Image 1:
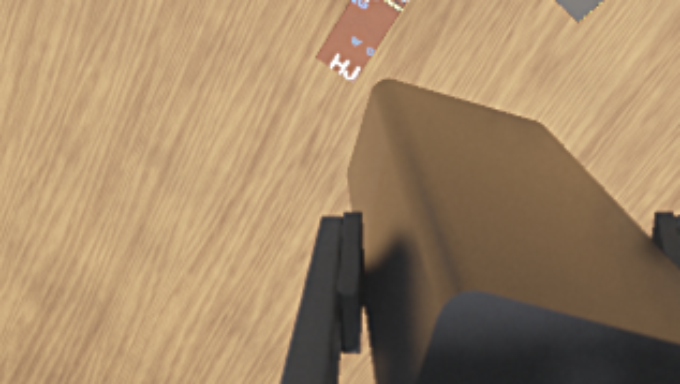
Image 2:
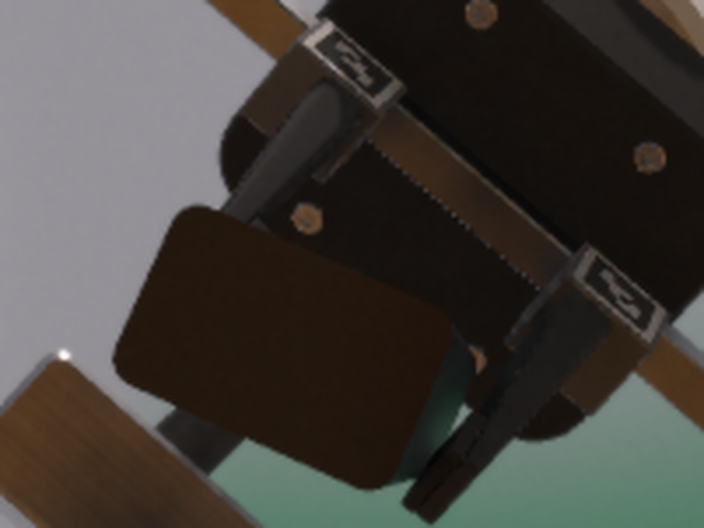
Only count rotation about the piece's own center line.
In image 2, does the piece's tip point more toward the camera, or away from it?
toward
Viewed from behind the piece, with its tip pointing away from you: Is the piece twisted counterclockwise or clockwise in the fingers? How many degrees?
clockwise, 17 deg
